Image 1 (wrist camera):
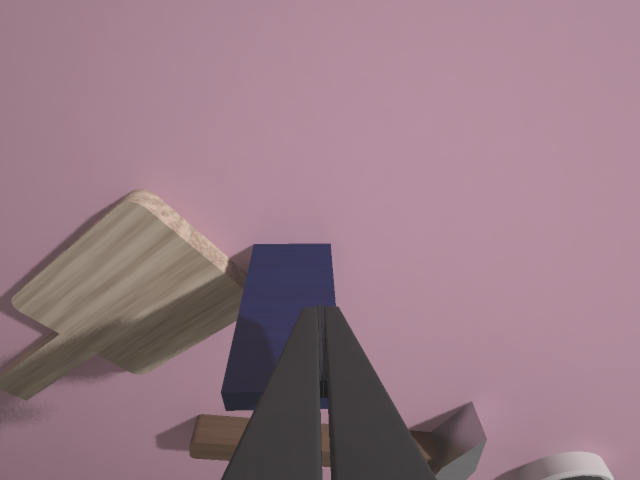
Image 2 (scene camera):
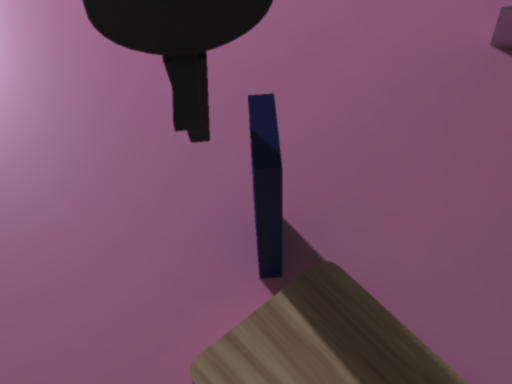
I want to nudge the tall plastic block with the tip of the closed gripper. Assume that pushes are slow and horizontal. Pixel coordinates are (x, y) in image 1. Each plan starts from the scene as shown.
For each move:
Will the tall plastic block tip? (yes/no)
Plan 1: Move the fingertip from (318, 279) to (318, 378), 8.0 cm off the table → yes
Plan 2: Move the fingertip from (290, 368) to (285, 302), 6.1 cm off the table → yes
